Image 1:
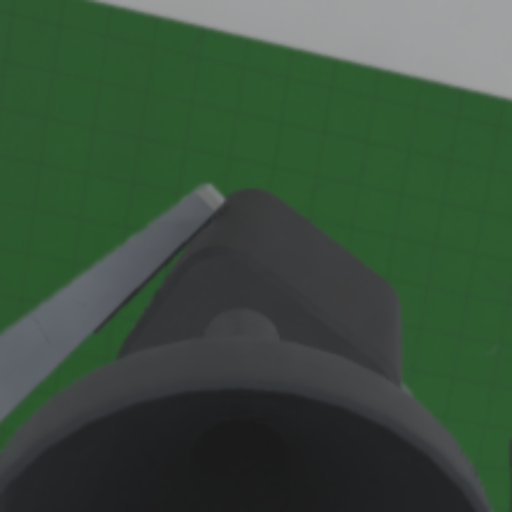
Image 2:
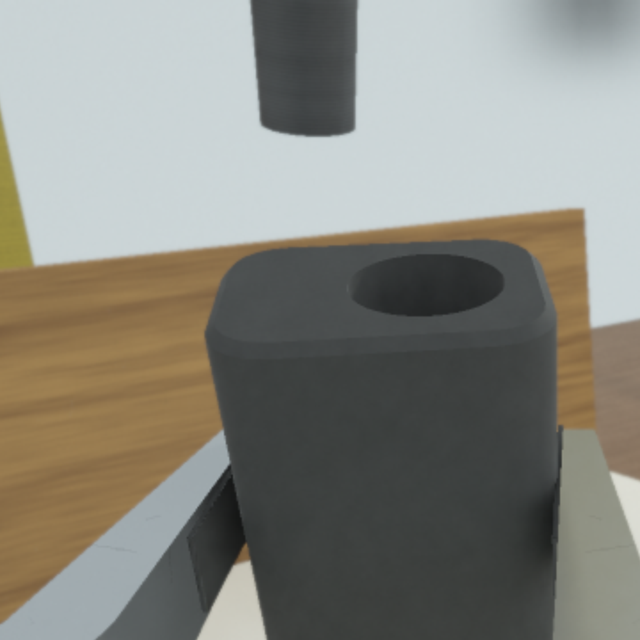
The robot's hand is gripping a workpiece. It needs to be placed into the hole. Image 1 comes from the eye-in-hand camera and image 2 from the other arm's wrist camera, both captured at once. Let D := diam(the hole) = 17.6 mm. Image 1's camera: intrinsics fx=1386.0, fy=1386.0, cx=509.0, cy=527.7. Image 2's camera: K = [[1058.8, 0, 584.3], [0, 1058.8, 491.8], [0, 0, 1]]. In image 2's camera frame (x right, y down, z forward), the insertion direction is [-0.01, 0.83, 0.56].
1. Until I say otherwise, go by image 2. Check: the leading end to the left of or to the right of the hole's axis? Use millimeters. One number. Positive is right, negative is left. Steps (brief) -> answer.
Leading end at (308, 125), hole at (426, 283)
Gap along the axis ≈ 15.5 mm
Pushed straight in, it lands at (325, 261)
Its miss has a component of 97.9 px left
Scale that way ≈ 8.91 px/mm
Offset = 97.9 / 8.91 = 11.0 mm
Answer: -11.0
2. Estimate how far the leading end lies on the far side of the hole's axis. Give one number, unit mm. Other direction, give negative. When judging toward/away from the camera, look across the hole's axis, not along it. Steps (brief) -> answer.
Image 2: leading end at (308, 125), hole at (426, 283)
Image 1: leading end at (241, 345), hole at (286, 402)
Let g be the gap along the axis, d the offset away from image 2's camera, and s the offset to the right in image 2
s ≈ -11.0 mm
In image 2 it looks 17.3 mm out along the axis: 0.92 g + 0.39 d + 0.02 s = 17.3
In image 1 it looks -5.9 mm out along the axis: 0.32 g - 0.88 d + 0.34 s = -5.9
Solving: g = 15.6 mm, d = 8.1 mm
Answer: 8.1
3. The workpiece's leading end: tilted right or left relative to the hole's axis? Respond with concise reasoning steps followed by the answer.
Leading end at (308, 125)
10 mm back along its center line: (305, 25)
If it were straight, that would be at (295, 25)
The difference has a component of 9.6 px right
At about 9.97 px/mm, that's 9.6 / 9.97 = 1.0 mm
Its rear end leans asin(1.0 / 10) = 6° that way, so its leading end points left
Answer: left
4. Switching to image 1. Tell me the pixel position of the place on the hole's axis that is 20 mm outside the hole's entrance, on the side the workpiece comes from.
(275, 450)
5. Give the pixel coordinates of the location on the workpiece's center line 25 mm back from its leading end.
(241, 411)
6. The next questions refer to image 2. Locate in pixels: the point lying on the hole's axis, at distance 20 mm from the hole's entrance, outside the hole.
(412, 97)
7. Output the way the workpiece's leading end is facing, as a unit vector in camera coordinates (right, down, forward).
[-0.10, 0.85, 0.51]
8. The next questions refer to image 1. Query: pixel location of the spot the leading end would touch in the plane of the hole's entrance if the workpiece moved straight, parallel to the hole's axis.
(253, 314)
